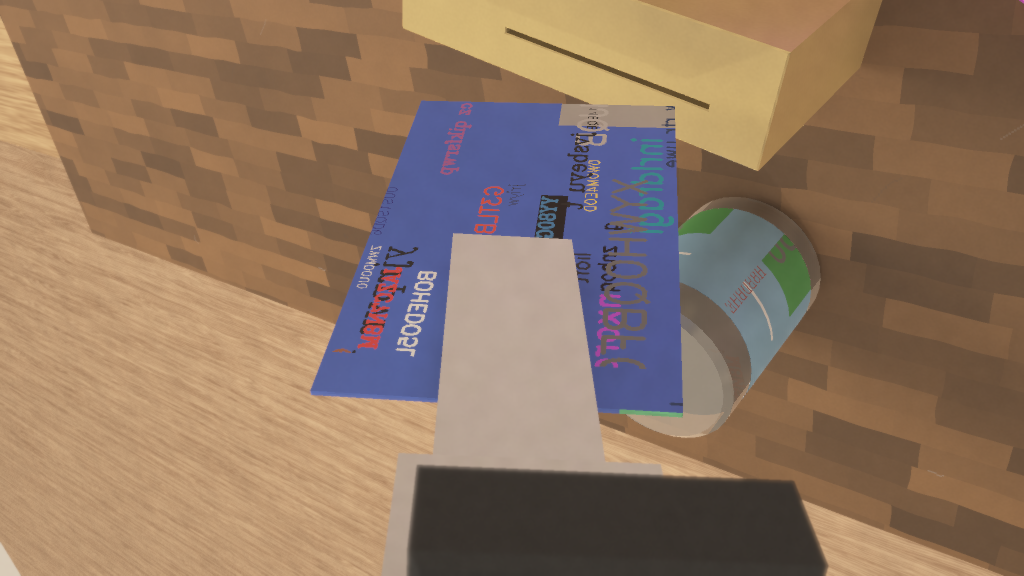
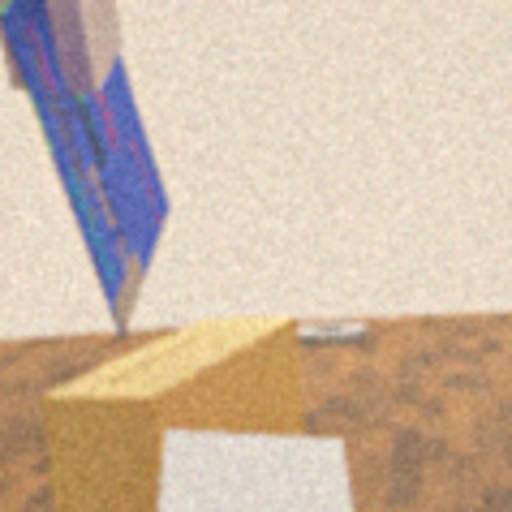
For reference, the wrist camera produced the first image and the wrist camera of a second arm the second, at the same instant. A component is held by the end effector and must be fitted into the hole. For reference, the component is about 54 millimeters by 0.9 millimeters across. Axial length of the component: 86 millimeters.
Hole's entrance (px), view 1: (601, 67)
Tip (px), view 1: (546, 104)
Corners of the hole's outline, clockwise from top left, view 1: (509, 29), (704, 103), (703, 108), (509, 34)
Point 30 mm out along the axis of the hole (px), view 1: (526, 118)
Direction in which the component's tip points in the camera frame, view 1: [0.12, -0.64, 0.76]
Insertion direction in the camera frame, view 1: [0.59, -0.50, 0.64]
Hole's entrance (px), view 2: (155, 358)
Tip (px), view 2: (147, 269)
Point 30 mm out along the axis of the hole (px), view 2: (144, 240)
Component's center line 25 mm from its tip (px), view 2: (118, 186)
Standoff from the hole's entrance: 22.6 mm
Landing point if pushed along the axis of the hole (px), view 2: (155, 358)
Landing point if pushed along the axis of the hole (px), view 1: (601, 67)
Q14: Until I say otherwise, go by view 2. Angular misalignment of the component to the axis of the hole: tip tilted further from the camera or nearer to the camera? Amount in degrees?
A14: 27° further
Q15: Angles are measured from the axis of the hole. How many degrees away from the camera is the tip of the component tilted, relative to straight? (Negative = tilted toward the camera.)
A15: 27°
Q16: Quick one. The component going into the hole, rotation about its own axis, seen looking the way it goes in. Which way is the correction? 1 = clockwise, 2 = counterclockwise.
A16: 1
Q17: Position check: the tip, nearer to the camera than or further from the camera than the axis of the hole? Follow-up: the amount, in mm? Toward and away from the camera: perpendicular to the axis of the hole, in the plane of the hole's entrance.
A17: 0.0 mm
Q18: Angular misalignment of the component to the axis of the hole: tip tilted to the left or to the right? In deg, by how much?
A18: 12° right
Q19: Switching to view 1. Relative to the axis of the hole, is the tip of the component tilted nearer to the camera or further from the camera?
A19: Further
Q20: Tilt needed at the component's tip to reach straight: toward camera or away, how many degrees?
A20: Toward, 21°
